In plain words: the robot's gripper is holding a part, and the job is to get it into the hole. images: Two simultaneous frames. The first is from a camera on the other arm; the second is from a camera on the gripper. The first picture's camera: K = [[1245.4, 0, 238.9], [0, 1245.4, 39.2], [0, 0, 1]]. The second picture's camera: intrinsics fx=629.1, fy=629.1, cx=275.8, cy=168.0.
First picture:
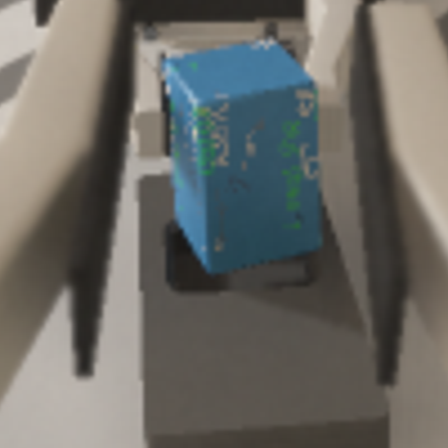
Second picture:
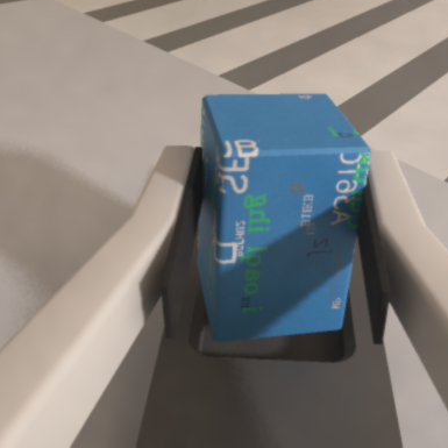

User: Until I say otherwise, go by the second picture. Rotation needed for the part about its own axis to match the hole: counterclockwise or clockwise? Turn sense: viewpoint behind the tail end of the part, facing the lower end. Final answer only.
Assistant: clockwise
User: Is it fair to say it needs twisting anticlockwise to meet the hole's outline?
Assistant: No
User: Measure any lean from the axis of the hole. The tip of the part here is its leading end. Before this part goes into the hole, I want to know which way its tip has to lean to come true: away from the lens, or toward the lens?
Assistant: Away from the lens
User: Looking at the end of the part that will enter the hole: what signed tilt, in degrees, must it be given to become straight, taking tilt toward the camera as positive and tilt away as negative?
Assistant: -2°
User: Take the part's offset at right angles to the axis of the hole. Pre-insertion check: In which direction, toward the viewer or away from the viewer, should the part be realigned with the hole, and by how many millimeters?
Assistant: Away from the viewer, 1.6 mm
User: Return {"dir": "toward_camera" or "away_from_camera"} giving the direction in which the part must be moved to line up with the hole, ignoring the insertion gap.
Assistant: {"dir": "away_from_camera"}
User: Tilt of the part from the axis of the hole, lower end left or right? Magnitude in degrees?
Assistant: left, 2°
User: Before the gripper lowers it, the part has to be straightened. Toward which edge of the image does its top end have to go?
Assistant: Left
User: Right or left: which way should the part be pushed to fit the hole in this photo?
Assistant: It should be pushed to the right.
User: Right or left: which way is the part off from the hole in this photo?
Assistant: It's off to the left.
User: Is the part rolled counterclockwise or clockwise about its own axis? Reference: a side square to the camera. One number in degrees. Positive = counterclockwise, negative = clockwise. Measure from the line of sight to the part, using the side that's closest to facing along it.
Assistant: 16
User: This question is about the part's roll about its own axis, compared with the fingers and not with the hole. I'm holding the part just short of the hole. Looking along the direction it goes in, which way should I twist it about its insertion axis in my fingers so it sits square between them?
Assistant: Clockwise
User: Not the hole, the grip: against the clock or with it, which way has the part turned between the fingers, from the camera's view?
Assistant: against
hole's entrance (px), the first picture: (240, 249)
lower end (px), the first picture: (247, 234)
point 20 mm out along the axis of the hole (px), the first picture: (237, 167)
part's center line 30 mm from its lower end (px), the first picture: (240, 110)
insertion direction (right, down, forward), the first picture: [0.03, 0.94, 0.35]
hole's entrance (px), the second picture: (273, 301)
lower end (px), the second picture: (265, 295)
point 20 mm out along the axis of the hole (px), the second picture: (278, 222)
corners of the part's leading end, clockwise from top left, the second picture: (200, 264), (305, 257), (338, 329), (216, 342)
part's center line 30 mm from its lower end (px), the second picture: (277, 166)
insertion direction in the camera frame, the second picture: [-0.05, 0.87, 0.50]
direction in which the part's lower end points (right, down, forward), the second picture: [-0.08, 0.88, 0.46]
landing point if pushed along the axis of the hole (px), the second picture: (265, 305)
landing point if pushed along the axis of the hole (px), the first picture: (247, 245)
